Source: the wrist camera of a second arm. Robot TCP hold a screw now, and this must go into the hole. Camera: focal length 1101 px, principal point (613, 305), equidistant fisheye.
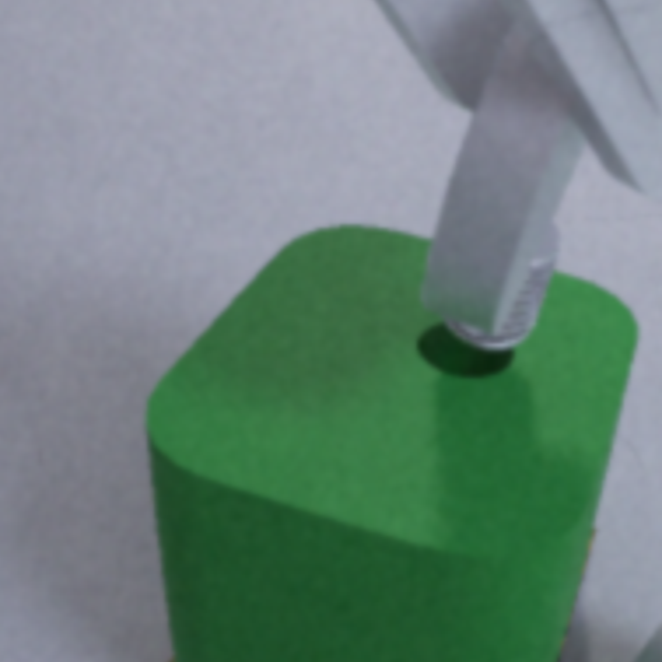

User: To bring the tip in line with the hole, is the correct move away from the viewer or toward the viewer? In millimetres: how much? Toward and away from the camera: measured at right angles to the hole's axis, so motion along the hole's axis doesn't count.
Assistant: 0 mm
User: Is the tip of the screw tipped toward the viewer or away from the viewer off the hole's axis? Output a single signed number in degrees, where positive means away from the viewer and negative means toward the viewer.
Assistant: 12
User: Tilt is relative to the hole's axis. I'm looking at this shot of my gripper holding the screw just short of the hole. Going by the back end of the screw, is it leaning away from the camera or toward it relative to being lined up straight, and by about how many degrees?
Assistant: Toward the camera, 12°
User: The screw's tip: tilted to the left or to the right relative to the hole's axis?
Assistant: Left
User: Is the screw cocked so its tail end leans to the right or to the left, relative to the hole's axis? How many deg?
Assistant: 6° right
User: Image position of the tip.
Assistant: (486, 314)
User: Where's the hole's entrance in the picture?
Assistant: (465, 348)
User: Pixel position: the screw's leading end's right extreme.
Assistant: (531, 324)
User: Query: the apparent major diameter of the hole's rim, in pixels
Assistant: 98
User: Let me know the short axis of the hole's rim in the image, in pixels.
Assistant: 56
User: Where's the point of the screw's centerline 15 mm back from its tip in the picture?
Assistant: (520, 204)
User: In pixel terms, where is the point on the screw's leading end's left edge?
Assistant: (440, 304)
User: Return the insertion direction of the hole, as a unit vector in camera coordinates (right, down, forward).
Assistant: [-0.18, 0.84, 0.52]
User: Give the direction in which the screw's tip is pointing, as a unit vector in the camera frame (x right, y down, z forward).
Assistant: [-0.29, 0.69, 0.67]
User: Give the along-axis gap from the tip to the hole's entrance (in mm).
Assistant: 4
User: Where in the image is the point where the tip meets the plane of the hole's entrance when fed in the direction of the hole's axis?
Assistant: (481, 349)
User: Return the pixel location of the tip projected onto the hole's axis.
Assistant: (470, 313)
